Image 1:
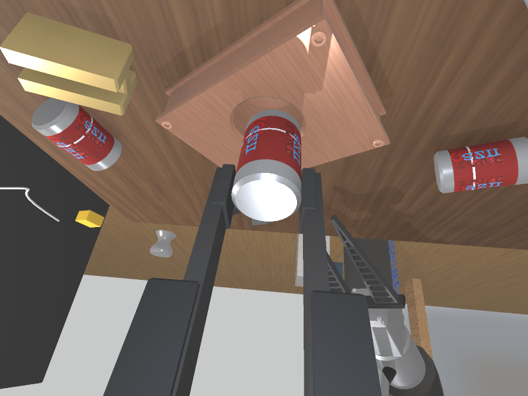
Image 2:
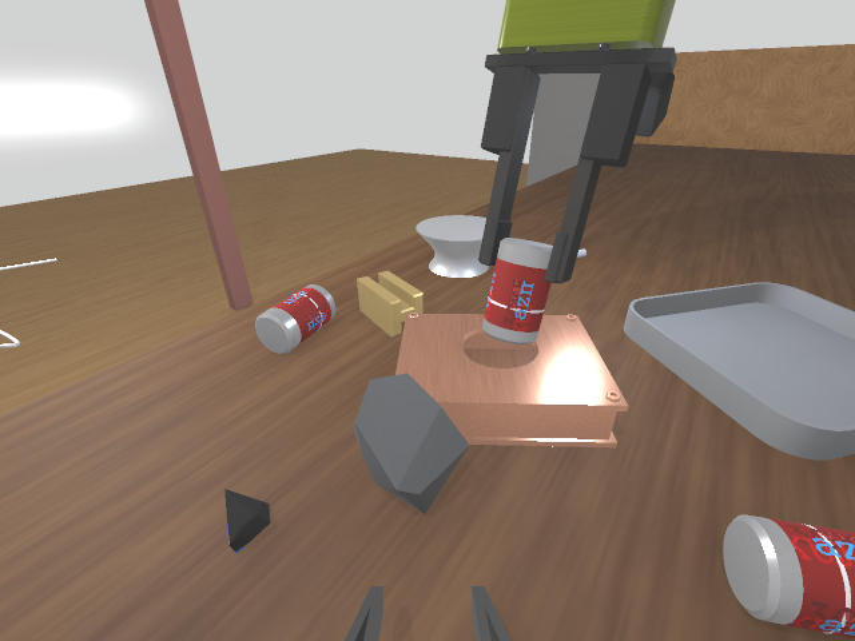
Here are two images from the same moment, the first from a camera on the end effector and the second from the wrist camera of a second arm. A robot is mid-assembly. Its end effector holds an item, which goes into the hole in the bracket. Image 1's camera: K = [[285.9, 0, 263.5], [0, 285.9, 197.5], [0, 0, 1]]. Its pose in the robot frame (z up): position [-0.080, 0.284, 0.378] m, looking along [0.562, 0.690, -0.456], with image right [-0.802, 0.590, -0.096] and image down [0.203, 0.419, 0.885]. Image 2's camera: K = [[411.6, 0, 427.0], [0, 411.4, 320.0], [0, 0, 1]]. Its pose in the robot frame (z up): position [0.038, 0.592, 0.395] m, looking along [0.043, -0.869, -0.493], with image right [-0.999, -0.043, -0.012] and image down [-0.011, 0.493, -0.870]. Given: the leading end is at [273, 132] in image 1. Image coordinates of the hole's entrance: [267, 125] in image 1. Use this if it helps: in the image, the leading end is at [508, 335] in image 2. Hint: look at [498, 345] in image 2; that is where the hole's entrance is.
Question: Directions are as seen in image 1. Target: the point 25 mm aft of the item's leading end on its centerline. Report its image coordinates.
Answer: [270, 160]
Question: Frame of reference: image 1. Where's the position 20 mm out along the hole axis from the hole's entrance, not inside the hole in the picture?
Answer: [264, 152]
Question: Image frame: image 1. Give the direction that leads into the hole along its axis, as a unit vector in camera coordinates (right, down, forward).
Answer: [0.10, -0.88, 0.46]
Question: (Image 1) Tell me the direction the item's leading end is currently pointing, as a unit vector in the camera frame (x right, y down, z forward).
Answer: [0.09, -0.73, 0.68]
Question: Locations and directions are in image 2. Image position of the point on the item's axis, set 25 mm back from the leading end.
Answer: [518, 294]
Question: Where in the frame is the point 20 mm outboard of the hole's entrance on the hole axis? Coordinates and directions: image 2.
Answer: [501, 316]
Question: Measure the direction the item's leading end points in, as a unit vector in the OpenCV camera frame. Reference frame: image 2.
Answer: [-0.16, 0.94, 0.30]
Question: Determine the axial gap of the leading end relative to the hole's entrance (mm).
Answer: 7 mm
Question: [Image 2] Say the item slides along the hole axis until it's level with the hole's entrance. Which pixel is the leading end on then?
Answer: [507, 345]
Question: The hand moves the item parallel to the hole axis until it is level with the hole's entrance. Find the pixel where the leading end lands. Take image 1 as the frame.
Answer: [274, 123]
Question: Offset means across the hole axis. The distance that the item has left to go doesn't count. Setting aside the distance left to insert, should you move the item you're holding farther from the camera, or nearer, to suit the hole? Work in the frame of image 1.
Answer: Farther
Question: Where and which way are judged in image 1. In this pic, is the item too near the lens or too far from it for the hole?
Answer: Too near
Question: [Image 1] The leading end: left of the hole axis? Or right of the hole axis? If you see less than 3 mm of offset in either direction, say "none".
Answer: Right
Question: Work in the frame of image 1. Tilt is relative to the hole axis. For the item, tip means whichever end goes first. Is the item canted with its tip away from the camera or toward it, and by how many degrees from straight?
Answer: Tip away from the camera, 15.4°
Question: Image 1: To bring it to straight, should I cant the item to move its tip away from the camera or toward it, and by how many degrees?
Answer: Tip toward the camera, 15.4°
